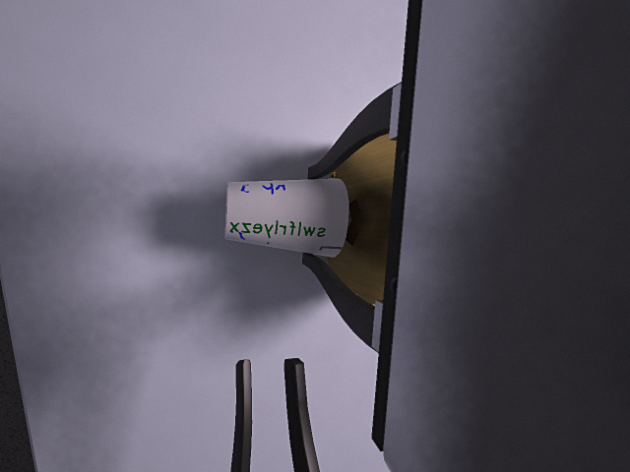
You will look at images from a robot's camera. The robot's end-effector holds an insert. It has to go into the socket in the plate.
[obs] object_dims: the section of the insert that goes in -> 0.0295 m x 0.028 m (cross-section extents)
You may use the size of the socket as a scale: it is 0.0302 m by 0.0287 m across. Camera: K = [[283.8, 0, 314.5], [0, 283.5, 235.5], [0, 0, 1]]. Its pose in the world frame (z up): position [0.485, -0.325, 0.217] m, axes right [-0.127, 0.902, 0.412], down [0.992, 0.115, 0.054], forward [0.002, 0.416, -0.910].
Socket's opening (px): (350, 222)
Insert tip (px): (342, 218)
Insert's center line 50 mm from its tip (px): (270, 213)
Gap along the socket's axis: 6 mm

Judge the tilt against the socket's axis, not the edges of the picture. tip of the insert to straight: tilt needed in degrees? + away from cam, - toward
+6°

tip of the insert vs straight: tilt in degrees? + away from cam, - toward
-6°

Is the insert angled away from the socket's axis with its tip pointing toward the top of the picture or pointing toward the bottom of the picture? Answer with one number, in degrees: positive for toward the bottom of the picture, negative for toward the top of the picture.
-1

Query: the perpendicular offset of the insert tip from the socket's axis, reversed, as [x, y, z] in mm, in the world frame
[2.0, 0.1, 0.7]

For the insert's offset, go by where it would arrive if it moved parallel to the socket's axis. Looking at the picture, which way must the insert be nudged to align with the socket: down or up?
Down

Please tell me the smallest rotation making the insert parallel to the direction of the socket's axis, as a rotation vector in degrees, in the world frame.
[-6, 0, -1]
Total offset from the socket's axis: 2 mm
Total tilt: 6°
